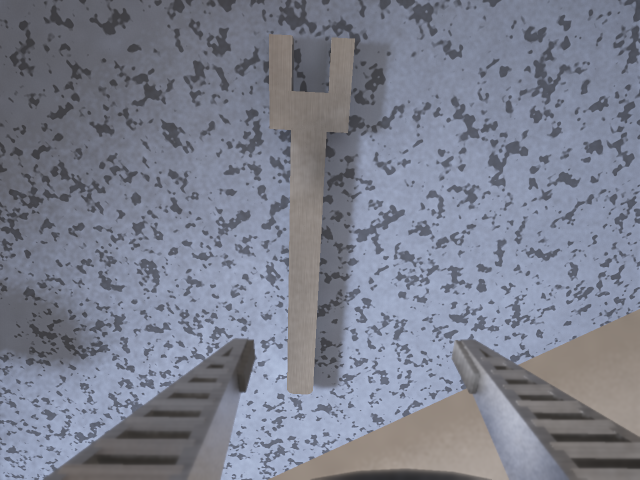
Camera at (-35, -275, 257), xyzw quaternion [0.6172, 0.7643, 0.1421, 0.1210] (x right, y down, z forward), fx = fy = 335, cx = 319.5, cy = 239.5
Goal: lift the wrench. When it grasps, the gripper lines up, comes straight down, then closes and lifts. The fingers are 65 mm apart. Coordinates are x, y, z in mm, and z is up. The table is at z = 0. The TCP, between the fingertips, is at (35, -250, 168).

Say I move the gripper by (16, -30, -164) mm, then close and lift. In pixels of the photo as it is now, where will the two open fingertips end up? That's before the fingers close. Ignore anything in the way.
(253, 220) and (335, 220)

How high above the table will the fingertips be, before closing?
4 mm

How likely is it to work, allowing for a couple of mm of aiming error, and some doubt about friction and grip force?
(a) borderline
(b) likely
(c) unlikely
b

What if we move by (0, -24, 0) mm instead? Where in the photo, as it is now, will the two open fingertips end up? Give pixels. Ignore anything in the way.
(181, 334) and (381, 335)

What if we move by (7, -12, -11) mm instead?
(225, 337) and (402, 337)

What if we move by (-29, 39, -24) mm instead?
(381, 262) and (556, 262)

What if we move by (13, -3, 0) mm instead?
(240, 376) and (430, 377)
